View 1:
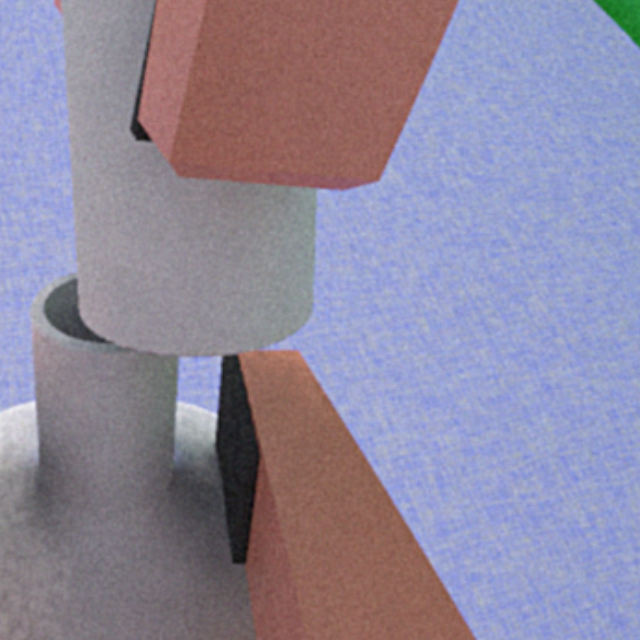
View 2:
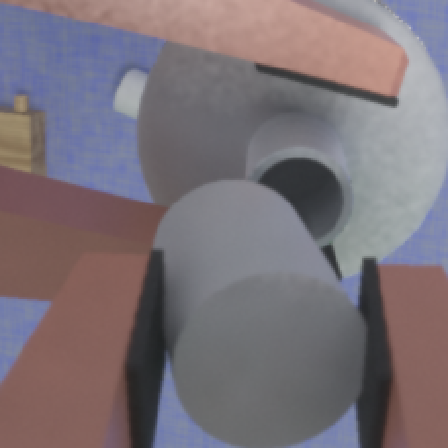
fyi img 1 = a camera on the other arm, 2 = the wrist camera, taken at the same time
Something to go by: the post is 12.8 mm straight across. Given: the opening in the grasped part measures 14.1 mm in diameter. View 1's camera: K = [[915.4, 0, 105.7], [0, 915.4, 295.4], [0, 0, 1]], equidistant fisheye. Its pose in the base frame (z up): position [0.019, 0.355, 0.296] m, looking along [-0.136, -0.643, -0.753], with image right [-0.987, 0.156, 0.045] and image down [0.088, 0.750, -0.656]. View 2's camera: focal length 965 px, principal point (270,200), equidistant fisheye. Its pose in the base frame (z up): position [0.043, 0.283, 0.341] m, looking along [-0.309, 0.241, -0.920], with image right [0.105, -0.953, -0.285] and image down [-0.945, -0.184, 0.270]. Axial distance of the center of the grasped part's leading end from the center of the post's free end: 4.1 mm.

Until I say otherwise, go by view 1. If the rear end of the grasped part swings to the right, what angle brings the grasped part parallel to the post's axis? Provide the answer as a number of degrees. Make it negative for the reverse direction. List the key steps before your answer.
Leading end at (196,307)
10 mm back along its center line: (194,179)
If it were straight, that would be at (203,188)
The difference has a component of 7.8 px to the left
At about 14.06 px/mm, that's 7.8 / 14.06 = 0.6 mm
Its rear end leans asin(0.6 / 10) = 3° that way, so its leading end points to the right
Final answer: 3

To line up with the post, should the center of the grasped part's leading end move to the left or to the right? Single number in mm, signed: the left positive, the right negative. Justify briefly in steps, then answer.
Leading end at (196,307), post at (106,306)
Gap along the axis ≈ 4.1 mm
Pushed straight on, it lands at (193,350)
Its miss has a component of 88.4 px to the right
Scale that way ≈ 12.38 px/mm
Offset = 88.4 / 12.38 = 7.1 mm
Final answer: 7.1

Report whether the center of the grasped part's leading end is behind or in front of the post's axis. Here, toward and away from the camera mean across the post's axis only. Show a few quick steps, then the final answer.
View 1: leading end at (196,307), post at (106,306)
View 2: leading end at (229,253), post at (298,201)
Let g be the gap along the axis, d the offset away from view 1's camera, and s the offset to the right in view 1
s ≈ 7.1 mm
In view 1 it looks -0.1 mm out along the axis: 0.83 g + 0.55 d - 0.03 s = -0.1
In view 2 it looks -8.2 mm across the axis (right is positive): 0.92 d - 0.39 s = -8.2
Solving: g = 4.0 mm, d = -5.9 mm
Final answer: In front

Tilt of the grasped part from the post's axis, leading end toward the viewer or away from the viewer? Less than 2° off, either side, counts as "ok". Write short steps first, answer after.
Leading end at (196,307)
10 mm back along its center line: (194,179)
If it were straight, that would be at (203,188)
The difference has a component of 10.8 px away from the viewer
At about 6.14 px/mm, that's 10.8 / 6.14 = 1.8 mm
Its rear end leans asin(1.8 / 10) = 10° that way, so its leading end points toward the viewer
Final answer: Toward
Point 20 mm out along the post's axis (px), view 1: (106,77)
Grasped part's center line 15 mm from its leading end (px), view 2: (251,308)
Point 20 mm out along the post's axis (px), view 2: (303,266)
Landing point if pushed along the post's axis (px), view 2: (231,241)

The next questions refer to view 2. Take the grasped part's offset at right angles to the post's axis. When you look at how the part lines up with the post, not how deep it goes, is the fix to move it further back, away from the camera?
No

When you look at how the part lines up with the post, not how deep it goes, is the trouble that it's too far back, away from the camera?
Yes
